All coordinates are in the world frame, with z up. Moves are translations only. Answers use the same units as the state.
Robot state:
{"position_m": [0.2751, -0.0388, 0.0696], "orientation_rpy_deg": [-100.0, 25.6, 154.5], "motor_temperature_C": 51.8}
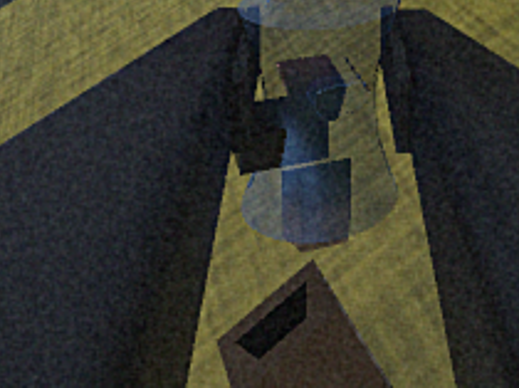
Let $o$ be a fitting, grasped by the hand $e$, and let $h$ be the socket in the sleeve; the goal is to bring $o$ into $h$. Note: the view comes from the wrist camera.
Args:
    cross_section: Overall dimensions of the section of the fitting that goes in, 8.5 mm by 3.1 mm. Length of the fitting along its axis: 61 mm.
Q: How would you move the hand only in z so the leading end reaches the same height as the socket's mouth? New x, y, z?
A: [0.2751, -0.0388, 0.0646]
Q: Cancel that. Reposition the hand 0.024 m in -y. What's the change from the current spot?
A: [0.0000, -0.0240, 0.0000]
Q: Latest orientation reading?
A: [-100.0, 25.6, 154.5]
